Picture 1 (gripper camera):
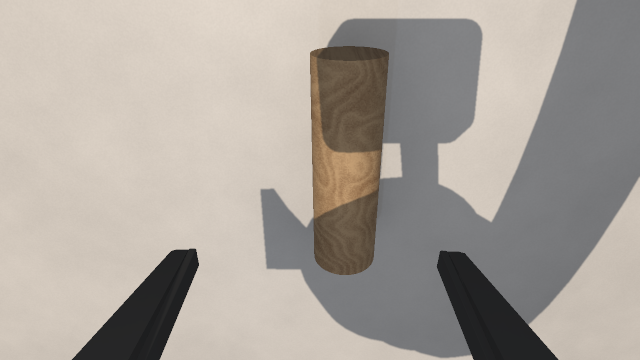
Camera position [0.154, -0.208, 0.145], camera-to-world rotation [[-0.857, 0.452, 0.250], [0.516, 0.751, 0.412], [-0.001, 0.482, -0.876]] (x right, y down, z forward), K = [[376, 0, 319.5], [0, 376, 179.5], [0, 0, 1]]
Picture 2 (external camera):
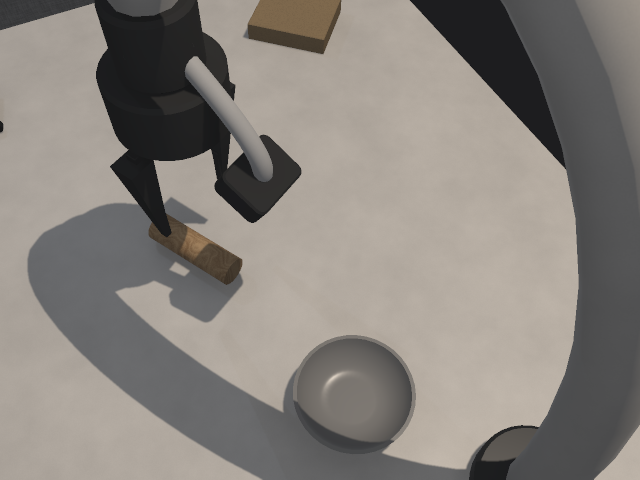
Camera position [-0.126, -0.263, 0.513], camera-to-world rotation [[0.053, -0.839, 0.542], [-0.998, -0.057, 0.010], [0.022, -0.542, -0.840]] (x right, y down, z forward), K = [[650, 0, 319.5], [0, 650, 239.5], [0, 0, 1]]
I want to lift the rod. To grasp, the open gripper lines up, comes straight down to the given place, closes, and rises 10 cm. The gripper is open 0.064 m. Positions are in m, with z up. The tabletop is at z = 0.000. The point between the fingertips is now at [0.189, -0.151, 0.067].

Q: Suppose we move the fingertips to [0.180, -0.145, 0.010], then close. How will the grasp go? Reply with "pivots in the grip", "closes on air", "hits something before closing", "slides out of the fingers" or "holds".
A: holds
